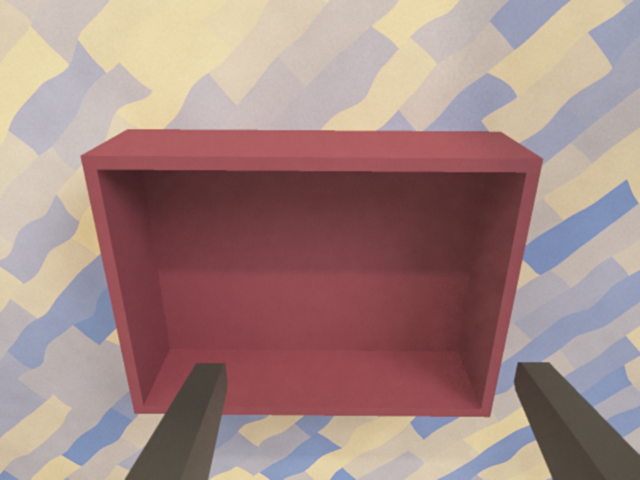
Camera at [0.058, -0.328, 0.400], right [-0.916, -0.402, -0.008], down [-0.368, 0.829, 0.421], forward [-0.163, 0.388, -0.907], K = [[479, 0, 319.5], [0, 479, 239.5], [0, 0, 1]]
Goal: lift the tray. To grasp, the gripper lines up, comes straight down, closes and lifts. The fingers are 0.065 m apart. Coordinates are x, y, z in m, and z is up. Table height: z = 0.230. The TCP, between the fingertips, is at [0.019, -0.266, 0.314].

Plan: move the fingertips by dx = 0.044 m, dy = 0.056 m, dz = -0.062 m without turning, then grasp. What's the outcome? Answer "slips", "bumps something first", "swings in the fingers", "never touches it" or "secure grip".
secure grip

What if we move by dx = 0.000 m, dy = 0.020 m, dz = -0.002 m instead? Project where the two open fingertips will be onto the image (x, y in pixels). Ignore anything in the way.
[201, 427] and [467, 426]

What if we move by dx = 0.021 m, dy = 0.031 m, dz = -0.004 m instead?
[109, 422] and [368, 422]
